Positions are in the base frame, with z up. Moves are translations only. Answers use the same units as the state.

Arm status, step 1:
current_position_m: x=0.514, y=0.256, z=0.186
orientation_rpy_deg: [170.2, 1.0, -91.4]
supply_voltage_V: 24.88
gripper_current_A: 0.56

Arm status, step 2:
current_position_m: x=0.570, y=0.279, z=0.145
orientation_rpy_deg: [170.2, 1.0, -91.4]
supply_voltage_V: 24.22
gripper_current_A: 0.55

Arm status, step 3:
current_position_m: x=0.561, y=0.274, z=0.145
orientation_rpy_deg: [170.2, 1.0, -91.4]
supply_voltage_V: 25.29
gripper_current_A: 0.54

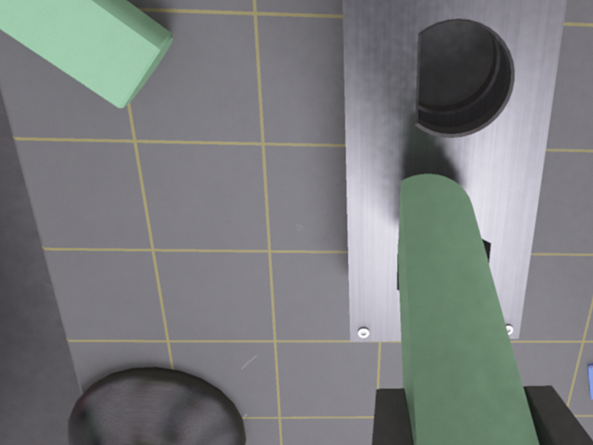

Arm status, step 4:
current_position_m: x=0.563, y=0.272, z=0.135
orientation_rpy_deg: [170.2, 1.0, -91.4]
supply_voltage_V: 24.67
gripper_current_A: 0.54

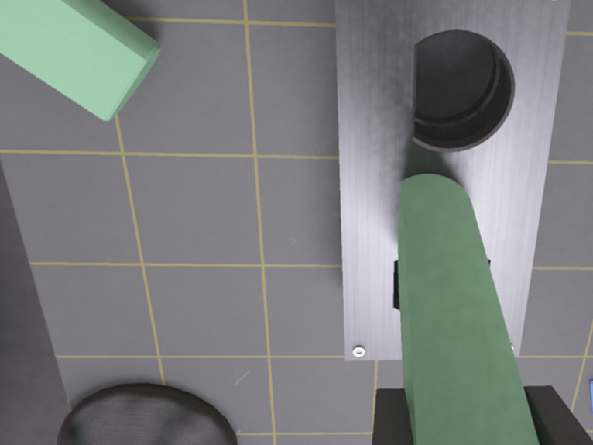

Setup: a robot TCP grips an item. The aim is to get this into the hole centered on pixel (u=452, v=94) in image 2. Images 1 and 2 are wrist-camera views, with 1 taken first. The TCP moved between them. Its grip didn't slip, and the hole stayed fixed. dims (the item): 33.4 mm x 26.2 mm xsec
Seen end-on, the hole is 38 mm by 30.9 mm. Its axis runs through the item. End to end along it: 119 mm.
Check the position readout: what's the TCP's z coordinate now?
0.135 m
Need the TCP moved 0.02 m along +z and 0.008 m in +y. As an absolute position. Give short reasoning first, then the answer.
Now at x=0.563, y=0.272, z=0.135
Move by x=0.000, y=0.008, z=0.020
x: 0.563 + 0.000 = 0.563
y: 0.272 + 0.008 = 0.280
z: 0.135 + 0.020 = 0.155
=> x=0.563, y=0.280, z=0.155
